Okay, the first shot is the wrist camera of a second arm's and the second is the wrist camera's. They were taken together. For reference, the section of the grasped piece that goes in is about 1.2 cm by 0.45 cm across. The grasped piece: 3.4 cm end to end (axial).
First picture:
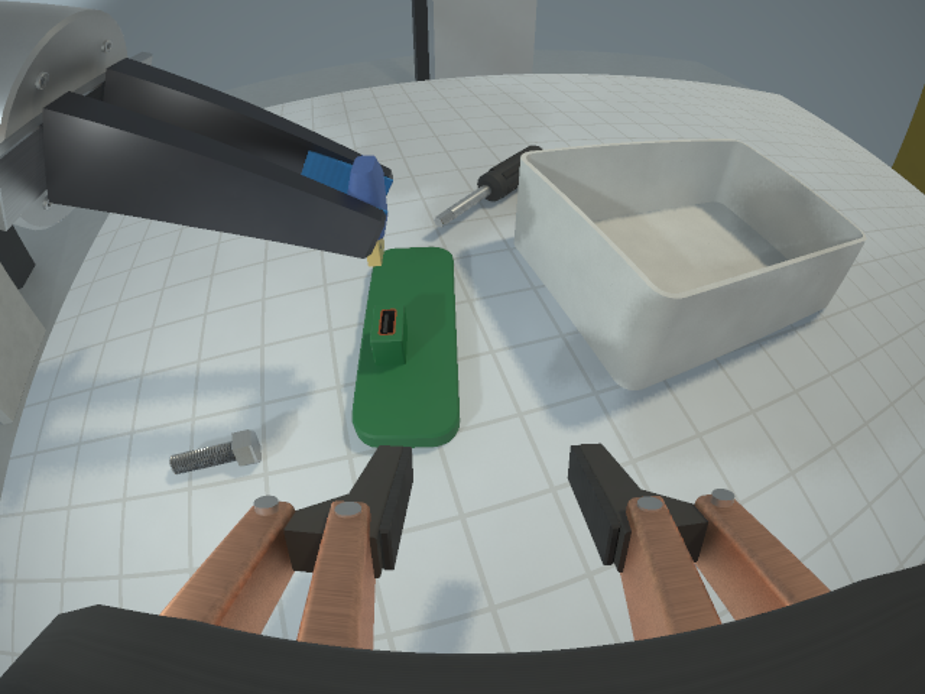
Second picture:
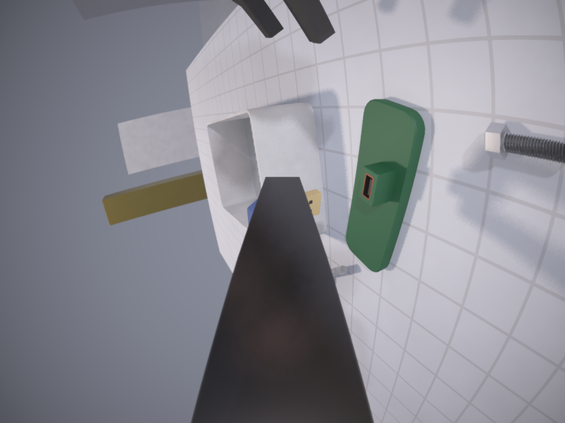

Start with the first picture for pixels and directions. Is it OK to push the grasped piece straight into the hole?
Yes. It's lined up and straight, so slide it straight in.
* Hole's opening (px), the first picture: (387, 321)
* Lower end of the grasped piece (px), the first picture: (376, 255)
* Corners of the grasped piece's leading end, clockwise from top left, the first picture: (372, 245), (384, 245), (381, 266), (368, 267)
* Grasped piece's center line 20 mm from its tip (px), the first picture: (369, 205)
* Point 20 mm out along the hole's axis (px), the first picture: (381, 282)
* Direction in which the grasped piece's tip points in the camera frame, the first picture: [0.00, 0.66, 0.75]
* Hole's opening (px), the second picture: (367, 186)
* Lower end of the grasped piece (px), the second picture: (318, 201)
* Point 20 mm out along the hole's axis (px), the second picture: (337, 195)
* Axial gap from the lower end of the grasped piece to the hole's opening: 31.7 mm
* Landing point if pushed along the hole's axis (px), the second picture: (367, 187)
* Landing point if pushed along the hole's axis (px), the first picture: (387, 321)
